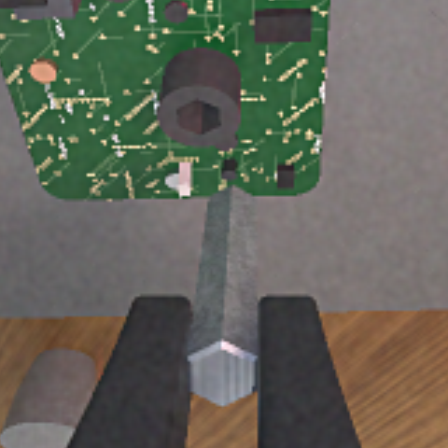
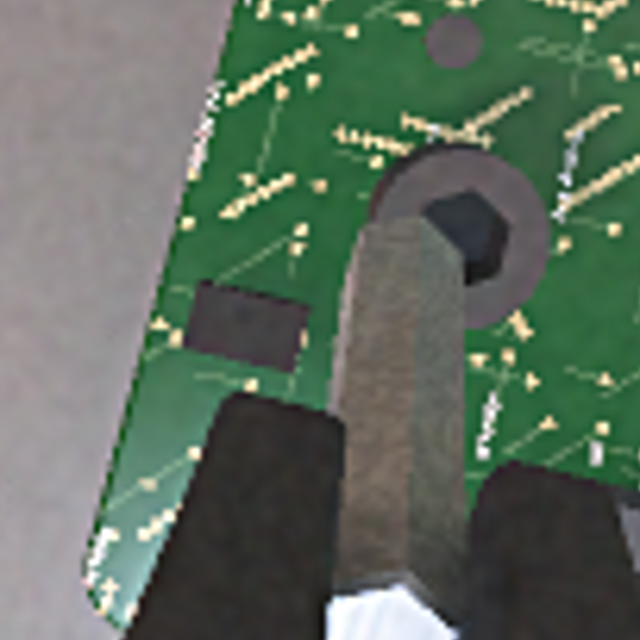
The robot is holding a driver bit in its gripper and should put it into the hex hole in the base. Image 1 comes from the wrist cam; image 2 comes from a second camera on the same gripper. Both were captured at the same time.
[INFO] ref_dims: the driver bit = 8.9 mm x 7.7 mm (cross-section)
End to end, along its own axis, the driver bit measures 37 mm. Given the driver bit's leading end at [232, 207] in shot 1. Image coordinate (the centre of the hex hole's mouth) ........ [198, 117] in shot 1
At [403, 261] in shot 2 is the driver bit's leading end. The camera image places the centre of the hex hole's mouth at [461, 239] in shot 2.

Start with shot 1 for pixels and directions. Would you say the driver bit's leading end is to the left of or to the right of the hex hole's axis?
right
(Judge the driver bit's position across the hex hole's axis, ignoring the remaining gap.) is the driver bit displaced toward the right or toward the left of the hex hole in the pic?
toward the right
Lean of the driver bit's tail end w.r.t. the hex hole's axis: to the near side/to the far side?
near side
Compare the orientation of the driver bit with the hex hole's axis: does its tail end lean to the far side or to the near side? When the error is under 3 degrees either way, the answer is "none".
near side
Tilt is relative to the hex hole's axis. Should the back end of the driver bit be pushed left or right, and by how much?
Right, 1.9°
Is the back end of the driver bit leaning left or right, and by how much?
Left, 1.9°
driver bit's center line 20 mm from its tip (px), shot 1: [227, 282]
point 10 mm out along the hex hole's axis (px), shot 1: [195, 156]
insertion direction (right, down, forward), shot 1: [-0.01, -0.61, 0.79]
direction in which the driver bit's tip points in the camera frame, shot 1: [0.00, -0.27, 0.96]
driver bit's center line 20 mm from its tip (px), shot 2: [393, 432]
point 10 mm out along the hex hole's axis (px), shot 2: [474, 257]
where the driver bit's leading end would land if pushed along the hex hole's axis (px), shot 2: [387, 222]
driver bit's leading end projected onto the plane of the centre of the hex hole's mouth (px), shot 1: [234, 116]
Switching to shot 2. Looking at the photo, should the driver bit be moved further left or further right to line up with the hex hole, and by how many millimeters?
Further right, 6.6 mm
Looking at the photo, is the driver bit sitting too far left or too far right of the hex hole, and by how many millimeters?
Too far left, 6.6 mm
